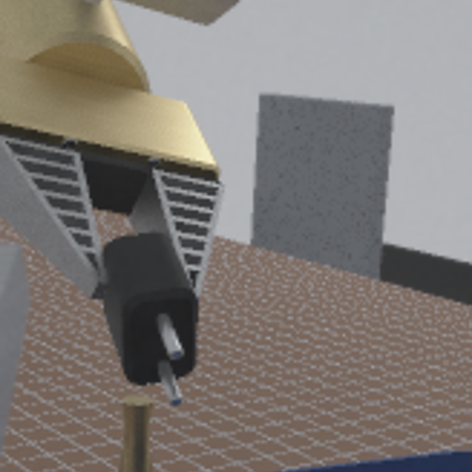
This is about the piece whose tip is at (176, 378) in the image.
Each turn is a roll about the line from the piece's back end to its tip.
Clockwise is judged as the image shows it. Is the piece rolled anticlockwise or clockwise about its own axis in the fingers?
anticlockwise
